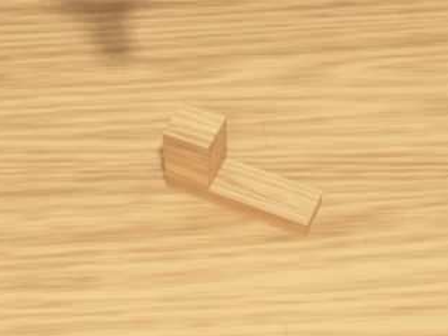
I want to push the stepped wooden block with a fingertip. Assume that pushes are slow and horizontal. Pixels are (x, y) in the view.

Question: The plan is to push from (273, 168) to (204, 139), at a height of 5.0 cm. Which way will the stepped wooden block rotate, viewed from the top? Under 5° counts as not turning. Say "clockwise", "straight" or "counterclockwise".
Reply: straight
